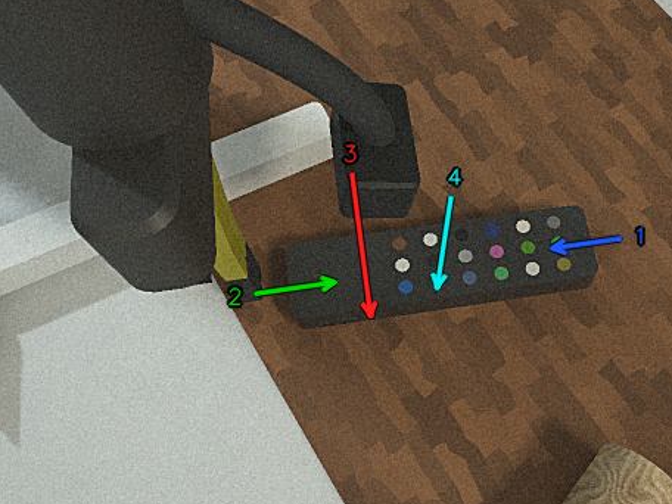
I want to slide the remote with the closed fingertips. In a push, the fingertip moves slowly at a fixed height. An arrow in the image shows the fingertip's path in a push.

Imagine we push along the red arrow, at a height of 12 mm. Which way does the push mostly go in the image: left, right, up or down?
down

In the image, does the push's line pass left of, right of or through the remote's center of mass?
Left of it

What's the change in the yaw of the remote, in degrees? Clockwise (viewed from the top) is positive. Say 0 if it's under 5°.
-33
